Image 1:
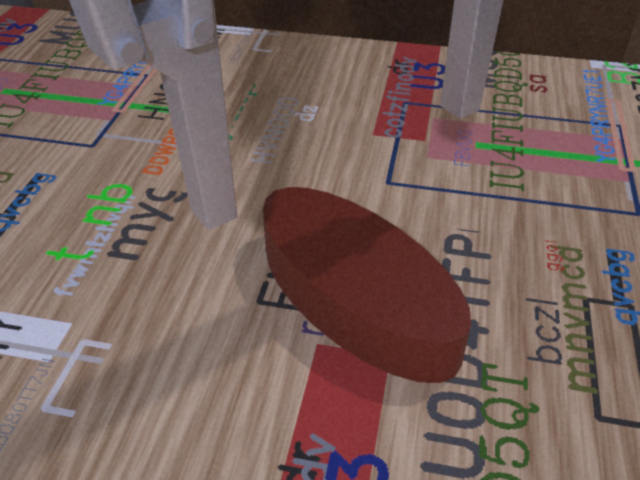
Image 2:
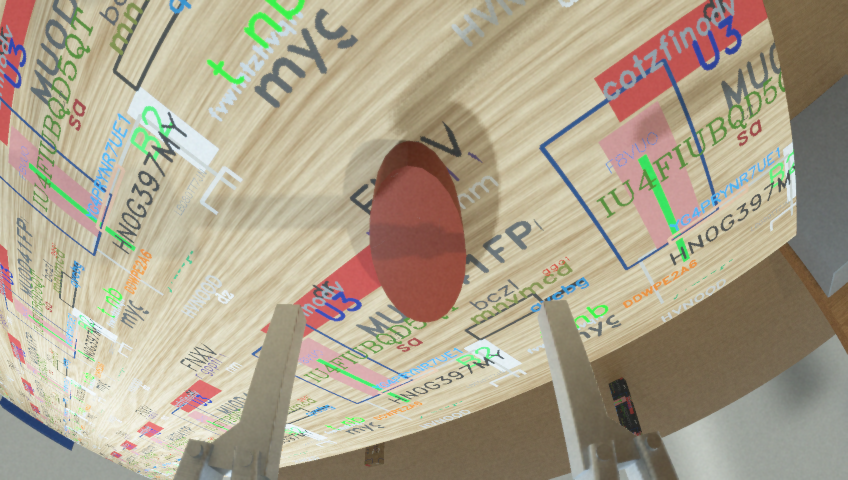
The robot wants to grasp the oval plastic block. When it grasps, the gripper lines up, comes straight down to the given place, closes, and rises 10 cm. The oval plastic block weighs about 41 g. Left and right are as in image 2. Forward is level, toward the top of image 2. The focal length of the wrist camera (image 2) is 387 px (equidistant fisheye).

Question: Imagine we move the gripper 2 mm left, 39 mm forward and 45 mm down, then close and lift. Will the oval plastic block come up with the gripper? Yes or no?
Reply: No

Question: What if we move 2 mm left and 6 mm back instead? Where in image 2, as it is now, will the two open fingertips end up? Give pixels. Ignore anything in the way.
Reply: (302, 324) and (530, 321)

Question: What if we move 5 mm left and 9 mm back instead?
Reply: (296, 329) and (520, 327)

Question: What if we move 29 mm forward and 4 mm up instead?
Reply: (277, 259) and (565, 255)

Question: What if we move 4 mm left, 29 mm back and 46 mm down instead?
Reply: (328, 272) and (497, 270)

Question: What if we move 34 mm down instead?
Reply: (320, 245) and (520, 242)

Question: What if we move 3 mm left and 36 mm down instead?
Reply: (313, 240) and (510, 238)

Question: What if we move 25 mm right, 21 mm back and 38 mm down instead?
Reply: (387, 274) and (563, 270)
